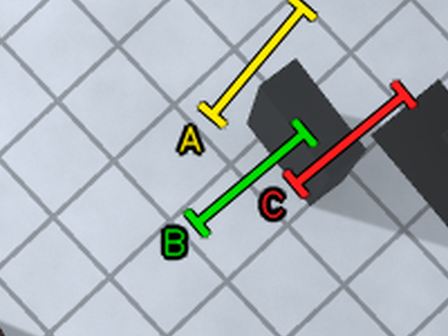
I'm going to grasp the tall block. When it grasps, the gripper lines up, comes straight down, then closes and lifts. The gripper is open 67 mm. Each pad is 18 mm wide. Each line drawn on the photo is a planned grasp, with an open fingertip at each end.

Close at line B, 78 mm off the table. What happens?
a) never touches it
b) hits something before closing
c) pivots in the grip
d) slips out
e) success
b
